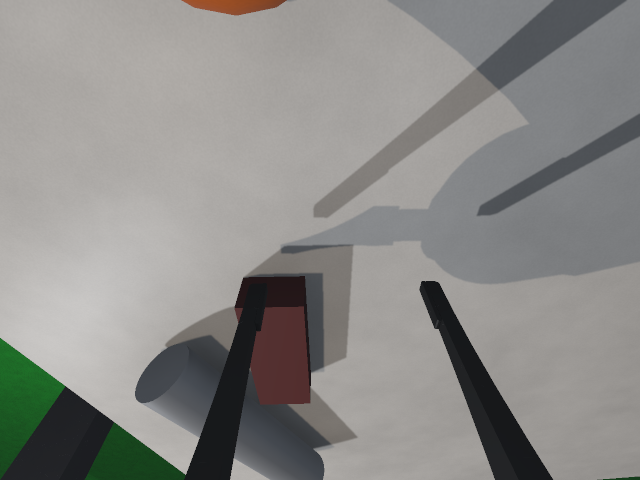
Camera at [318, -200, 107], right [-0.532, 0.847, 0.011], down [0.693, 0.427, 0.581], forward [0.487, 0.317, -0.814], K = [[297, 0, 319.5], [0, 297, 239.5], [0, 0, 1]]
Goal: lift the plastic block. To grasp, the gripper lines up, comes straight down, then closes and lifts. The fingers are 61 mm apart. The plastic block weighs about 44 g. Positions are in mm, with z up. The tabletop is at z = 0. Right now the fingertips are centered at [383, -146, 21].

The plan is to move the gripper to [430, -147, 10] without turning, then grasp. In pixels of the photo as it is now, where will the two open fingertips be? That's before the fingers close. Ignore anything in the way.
[228, 327] and [348, 326]

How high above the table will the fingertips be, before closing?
10 mm

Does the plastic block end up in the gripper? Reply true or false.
true
